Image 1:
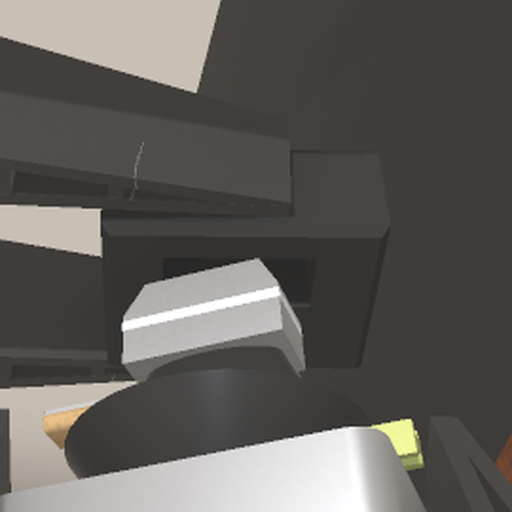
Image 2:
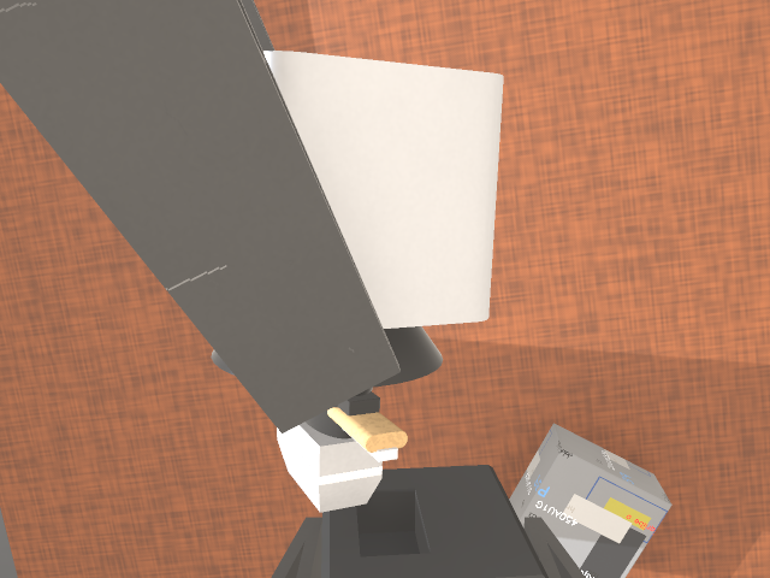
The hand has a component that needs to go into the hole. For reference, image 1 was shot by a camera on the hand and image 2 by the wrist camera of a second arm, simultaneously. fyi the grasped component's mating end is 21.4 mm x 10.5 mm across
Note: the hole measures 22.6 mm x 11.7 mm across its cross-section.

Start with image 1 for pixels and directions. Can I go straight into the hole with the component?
No. Swing the component's tail end 3° toward the camera, pivoting on its tip. Roll it 21° clockwise, as seen from its tail end. Shift the component 4 mm right and 12 mm away from the camera. Then slide it straight in.
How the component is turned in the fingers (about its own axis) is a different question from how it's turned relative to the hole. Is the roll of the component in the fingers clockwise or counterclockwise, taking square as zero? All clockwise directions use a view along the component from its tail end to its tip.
counterclockwise
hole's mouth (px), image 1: (238, 283)
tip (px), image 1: (210, 287)
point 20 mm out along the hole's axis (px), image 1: (243, 402)
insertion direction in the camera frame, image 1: [0.00, -0.66, 0.75]
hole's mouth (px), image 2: (390, 519)
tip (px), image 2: (325, 487)
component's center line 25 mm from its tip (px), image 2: (328, 343)
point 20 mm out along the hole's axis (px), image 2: (389, 414)
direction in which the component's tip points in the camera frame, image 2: [-0.04, 0.98, 0.17]
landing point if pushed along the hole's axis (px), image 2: (326, 536)
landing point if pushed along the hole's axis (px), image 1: (209, 234)
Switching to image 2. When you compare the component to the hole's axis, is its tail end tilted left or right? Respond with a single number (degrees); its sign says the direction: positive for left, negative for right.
-3
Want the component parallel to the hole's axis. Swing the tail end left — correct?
yes
